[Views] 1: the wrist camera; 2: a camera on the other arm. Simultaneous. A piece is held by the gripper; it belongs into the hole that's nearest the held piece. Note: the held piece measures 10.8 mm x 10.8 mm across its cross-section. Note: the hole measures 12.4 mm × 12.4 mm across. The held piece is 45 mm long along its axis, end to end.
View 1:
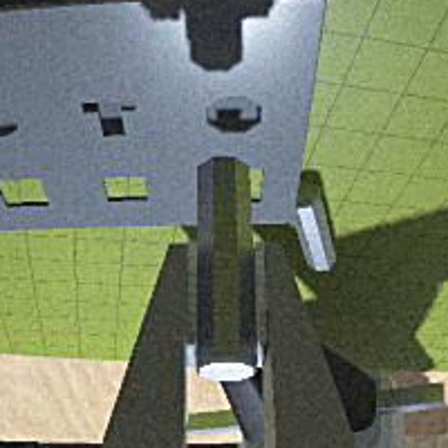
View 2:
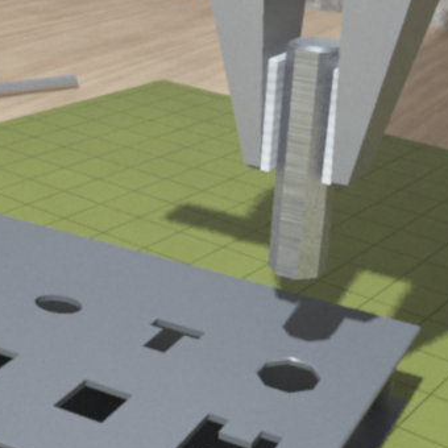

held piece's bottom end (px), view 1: (223, 170)
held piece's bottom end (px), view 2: (296, 270)
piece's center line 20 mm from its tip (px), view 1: (224, 251)
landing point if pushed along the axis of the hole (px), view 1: (221, 98)
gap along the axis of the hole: 21 mm
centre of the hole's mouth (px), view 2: (289, 374)
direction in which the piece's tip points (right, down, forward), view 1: [0.00, -0.88, 0.47]
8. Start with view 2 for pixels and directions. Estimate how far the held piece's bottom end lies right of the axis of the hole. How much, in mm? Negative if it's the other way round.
-1
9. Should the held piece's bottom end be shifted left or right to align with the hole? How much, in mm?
1 mm right
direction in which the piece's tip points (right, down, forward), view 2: [-0.05, 0.88, 0.47]
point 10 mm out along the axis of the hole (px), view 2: (293, 332)
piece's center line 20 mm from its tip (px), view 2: (305, 176)
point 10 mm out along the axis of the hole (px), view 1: (235, 148)
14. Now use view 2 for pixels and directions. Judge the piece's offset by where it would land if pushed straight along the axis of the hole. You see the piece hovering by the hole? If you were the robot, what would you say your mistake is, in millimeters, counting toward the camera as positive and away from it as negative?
-7 mm
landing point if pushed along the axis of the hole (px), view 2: (287, 357)
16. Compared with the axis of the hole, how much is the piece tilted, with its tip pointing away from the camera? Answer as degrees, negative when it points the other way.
-1
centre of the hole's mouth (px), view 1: (234, 115)
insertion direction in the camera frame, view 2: [-0.05, 0.87, 0.49]
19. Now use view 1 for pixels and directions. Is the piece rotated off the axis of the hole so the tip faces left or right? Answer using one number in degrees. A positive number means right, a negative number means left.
1
